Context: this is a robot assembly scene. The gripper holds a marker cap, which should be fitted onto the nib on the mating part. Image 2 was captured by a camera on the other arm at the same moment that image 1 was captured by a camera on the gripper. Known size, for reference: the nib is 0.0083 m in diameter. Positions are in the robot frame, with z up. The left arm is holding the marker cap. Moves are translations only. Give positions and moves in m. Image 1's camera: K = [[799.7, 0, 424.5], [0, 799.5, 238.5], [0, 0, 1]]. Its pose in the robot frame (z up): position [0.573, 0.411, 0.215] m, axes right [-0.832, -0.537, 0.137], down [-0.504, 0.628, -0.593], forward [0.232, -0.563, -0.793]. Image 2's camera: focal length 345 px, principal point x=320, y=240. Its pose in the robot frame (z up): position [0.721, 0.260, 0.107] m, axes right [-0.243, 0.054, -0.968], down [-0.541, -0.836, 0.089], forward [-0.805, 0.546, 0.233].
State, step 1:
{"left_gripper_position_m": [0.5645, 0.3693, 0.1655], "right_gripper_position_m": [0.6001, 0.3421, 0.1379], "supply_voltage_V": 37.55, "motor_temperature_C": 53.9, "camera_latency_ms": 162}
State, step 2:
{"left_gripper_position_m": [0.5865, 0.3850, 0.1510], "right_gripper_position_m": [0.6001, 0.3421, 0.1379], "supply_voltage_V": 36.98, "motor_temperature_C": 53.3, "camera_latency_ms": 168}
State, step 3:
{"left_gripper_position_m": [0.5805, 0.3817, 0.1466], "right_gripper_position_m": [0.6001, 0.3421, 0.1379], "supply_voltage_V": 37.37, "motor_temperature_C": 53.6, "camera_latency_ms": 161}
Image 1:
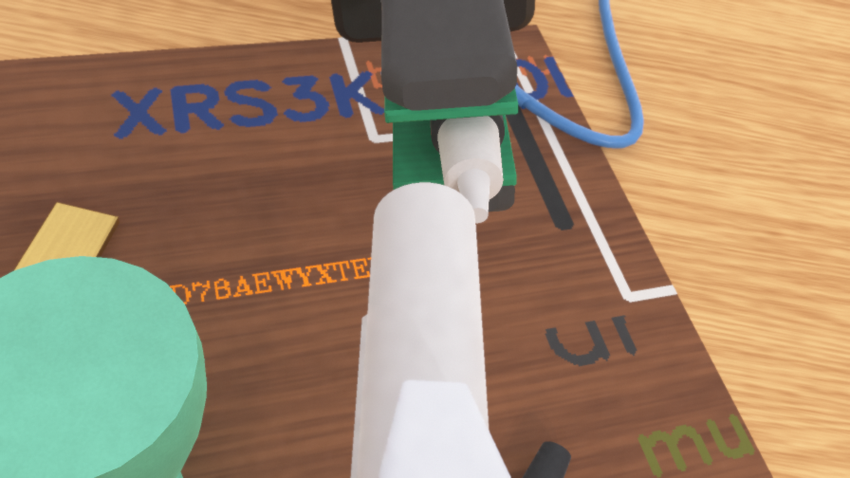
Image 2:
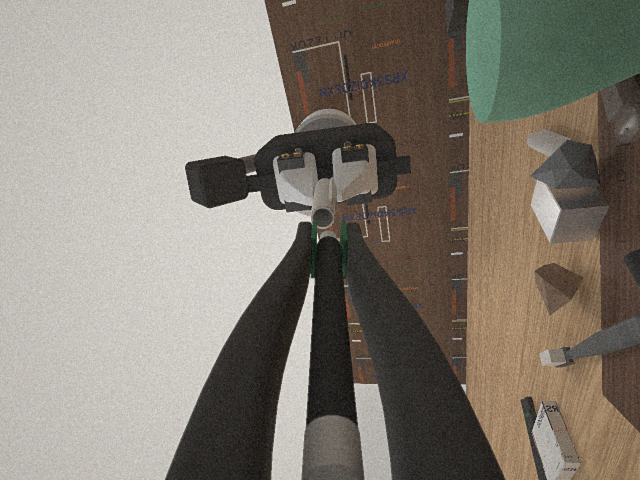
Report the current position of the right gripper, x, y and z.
[0.6001, 0.3421, 0.1379]

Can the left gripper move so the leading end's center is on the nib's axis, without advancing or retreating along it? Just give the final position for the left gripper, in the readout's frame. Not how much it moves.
[0.5747, 0.3782, 0.1451]
